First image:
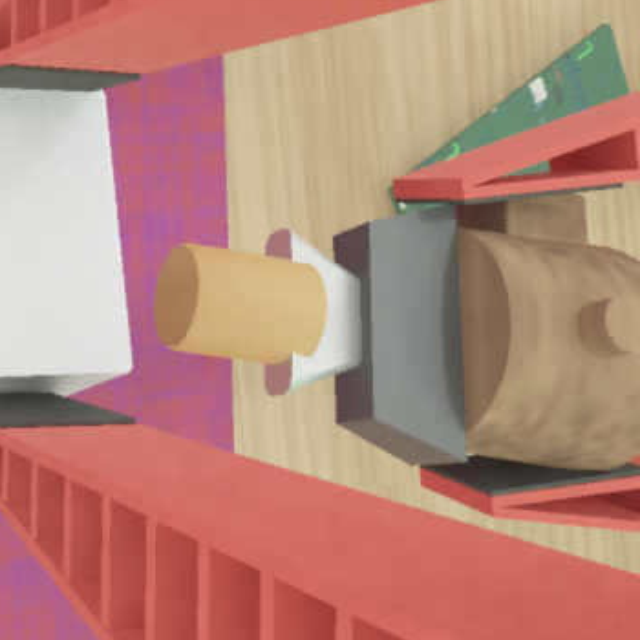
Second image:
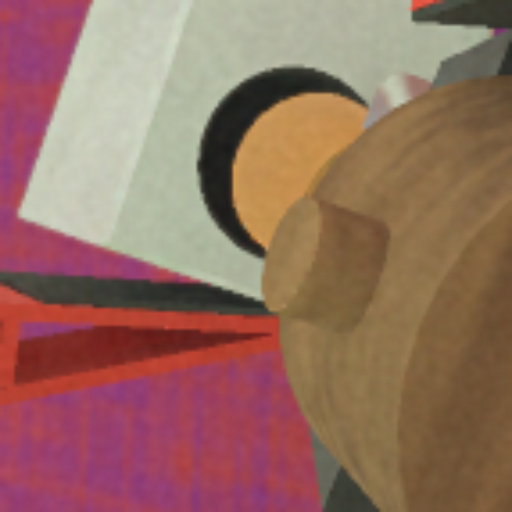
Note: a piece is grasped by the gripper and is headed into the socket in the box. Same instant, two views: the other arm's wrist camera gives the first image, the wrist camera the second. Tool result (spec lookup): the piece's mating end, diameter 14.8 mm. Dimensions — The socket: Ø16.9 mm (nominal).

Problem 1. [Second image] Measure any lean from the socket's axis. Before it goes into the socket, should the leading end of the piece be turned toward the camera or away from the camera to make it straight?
away
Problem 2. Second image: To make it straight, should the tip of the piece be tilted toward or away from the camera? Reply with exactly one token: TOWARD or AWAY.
AWAY
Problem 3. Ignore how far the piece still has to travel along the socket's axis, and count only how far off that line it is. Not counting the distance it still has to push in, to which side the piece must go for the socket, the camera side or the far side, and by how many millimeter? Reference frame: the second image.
To the far side, 1.8 mm.
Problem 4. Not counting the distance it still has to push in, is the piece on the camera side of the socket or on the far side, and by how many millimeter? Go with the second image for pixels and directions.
On the camera side, 1.8 mm.
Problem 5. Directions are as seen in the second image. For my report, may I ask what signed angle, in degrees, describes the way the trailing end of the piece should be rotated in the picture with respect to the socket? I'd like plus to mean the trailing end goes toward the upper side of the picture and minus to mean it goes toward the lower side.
+9°
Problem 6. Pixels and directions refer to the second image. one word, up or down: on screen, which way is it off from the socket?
down
